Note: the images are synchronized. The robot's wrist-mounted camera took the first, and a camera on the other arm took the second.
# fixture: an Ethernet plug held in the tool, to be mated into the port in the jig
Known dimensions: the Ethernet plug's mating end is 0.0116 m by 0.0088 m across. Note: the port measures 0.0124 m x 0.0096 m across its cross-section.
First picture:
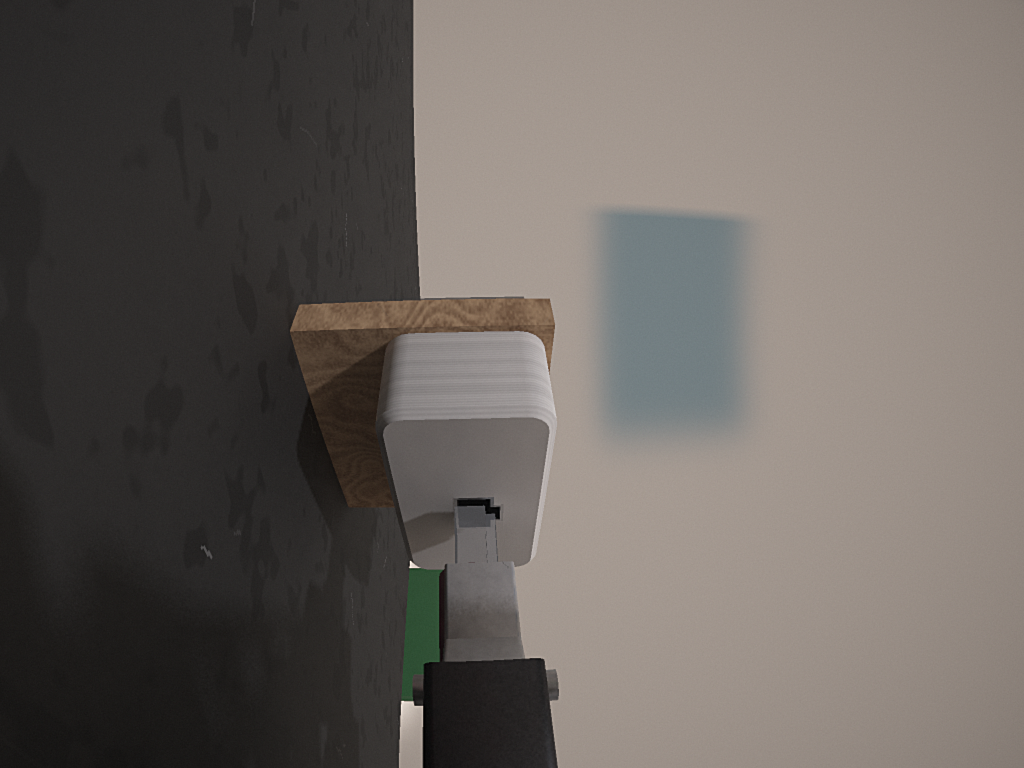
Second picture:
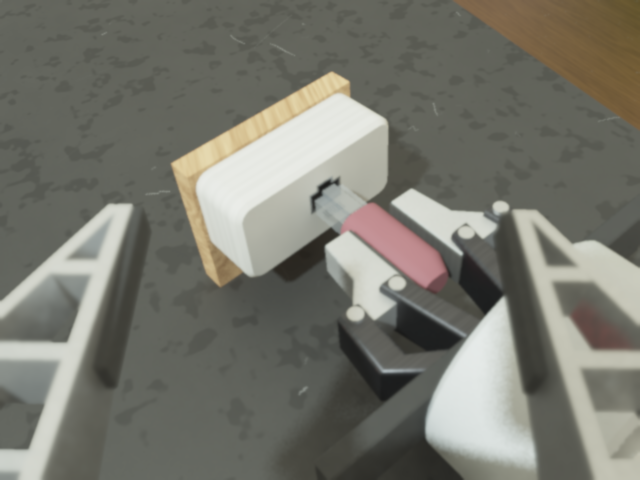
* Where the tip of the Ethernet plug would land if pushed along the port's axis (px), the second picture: (325, 196)
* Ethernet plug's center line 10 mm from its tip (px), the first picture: (471, 558)
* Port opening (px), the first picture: (474, 513)
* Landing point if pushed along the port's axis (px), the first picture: (470, 514)
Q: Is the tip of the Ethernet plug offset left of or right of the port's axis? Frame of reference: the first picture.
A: Left
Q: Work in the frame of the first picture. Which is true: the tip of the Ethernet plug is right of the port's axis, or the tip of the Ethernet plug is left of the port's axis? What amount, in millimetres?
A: 0.9 mm left
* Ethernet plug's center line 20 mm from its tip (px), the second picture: (369, 231)
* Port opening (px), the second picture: (325, 195)
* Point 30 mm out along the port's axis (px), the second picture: (390, 242)
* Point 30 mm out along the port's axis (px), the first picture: (479, 639)
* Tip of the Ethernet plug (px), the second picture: (328, 199)
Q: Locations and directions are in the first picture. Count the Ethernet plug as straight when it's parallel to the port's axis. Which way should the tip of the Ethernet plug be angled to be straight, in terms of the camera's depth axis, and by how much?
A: Toward the camera, 3°
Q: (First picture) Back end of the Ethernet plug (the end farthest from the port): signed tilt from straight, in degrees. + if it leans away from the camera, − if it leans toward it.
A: -3°
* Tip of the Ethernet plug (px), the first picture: (470, 519)
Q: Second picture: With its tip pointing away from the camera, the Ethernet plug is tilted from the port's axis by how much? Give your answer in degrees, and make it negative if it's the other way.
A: 1
